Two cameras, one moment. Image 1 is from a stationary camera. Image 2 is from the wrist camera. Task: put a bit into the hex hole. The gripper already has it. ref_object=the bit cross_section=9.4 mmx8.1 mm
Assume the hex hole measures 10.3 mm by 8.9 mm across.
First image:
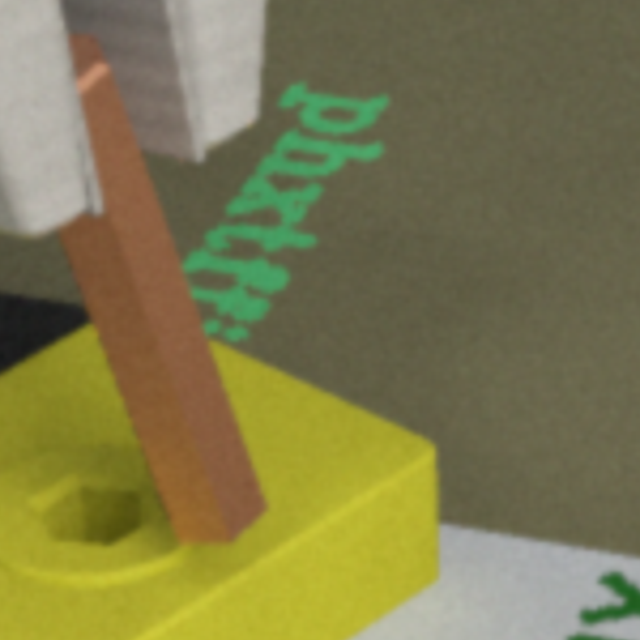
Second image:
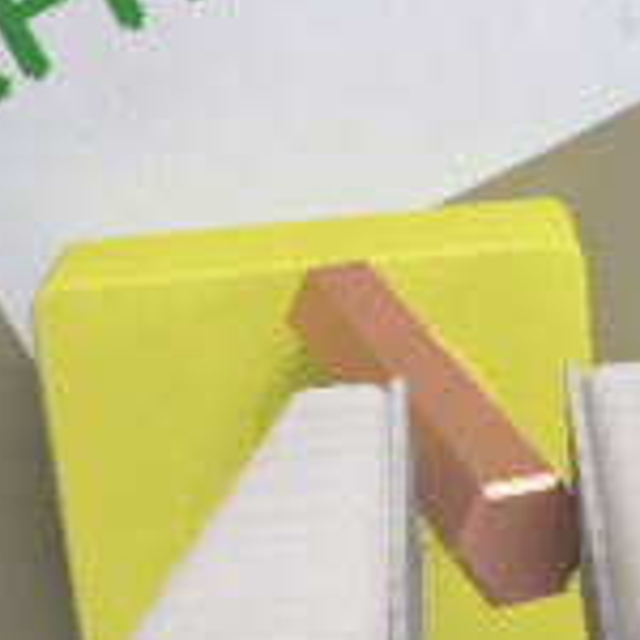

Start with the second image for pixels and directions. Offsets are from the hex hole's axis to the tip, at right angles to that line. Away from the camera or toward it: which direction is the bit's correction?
Away from the camera.
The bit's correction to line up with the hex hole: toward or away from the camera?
Away
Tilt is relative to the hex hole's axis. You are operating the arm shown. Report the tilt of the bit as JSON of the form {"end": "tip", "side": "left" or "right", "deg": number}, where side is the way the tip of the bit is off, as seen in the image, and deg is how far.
{"end": "tip", "side": "left", "deg": 15}
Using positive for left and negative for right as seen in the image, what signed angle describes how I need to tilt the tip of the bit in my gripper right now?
-15°
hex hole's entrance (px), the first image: [93, 508]
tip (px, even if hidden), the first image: [218, 514]
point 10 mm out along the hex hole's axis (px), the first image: [83, 410]
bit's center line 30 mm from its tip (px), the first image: [119, 250]
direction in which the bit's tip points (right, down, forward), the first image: [0.20, 0.62, 0.76]
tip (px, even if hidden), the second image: [339, 308]
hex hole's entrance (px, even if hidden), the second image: [380, 442]
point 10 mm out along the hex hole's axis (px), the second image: [379, 487]
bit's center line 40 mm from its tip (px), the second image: [483, 490]
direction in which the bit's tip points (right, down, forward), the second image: [-0.31, -0.27, 0.91]
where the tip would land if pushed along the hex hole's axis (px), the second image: [340, 293]
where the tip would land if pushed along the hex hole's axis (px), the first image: [221, 553]
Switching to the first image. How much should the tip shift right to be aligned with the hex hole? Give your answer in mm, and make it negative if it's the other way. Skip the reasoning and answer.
-10.6
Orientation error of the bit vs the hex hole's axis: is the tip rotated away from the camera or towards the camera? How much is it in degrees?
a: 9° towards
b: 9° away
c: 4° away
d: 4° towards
b
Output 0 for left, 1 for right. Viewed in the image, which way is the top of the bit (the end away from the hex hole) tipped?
0
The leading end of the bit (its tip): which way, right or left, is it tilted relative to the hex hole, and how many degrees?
Right, 12°
